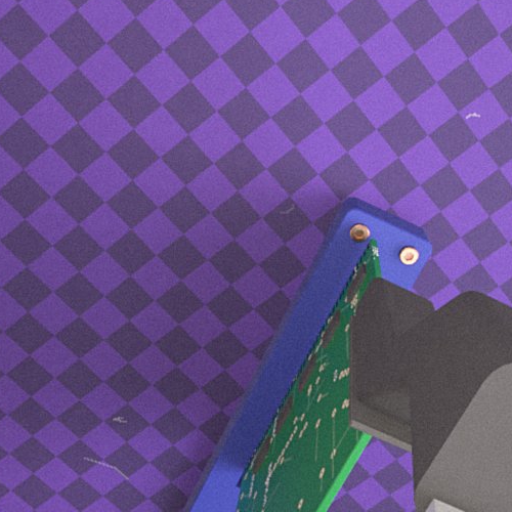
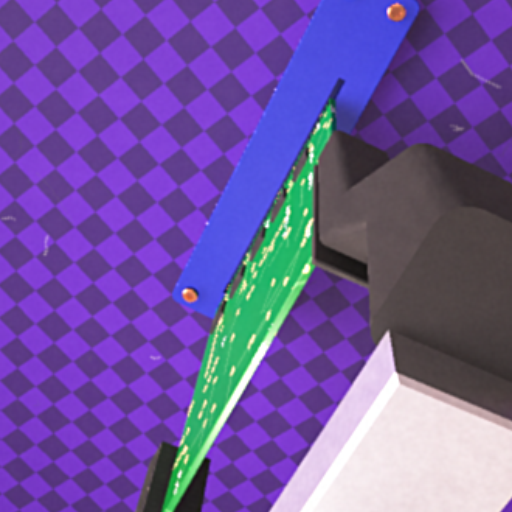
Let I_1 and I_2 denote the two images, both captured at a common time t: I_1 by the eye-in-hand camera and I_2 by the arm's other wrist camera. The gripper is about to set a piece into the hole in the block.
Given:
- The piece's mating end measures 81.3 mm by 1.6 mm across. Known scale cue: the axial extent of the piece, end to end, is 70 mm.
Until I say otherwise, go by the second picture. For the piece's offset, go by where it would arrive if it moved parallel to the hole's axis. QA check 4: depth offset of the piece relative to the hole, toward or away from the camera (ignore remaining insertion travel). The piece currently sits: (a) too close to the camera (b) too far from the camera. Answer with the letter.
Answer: b
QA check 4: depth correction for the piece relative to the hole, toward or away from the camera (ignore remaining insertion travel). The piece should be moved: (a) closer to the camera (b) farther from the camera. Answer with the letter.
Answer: a
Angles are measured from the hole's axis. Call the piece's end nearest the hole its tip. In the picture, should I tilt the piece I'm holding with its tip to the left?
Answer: No
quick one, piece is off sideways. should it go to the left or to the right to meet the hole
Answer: to the right
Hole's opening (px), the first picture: (298, 378)
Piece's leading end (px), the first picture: (306, 362)
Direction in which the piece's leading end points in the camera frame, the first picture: [-0.01, -0.32, 0.95]
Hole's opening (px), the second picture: (280, 193)
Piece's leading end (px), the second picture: (272, 210)
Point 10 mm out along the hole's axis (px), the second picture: (276, 208)
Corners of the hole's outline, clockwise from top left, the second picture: (336, 81), (343, 84), (230, 292), (224, 289)
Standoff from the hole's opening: 1 mm
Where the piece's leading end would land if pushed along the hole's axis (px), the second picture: (272, 209)
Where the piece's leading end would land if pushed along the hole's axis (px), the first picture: (306, 361)
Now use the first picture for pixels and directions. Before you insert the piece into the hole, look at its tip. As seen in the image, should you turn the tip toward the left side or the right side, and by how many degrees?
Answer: The left side, 3 degrees
